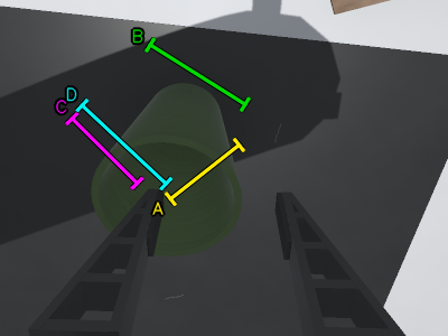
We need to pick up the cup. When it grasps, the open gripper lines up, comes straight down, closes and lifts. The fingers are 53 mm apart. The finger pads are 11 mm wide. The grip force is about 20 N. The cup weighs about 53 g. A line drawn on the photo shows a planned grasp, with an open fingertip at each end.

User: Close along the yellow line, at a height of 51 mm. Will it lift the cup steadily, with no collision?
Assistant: No
